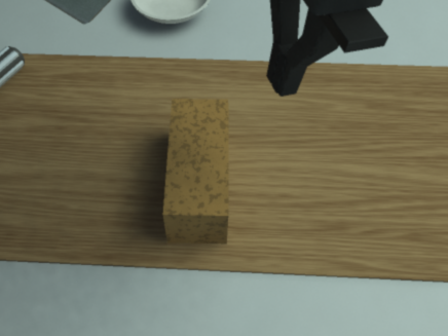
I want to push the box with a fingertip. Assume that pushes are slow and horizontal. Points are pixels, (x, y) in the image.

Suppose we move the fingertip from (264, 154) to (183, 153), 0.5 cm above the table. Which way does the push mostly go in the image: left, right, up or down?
left

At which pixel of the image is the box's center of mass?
(198, 169)

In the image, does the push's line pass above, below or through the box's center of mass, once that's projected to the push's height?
Above it

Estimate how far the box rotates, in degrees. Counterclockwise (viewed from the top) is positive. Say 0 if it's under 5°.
39
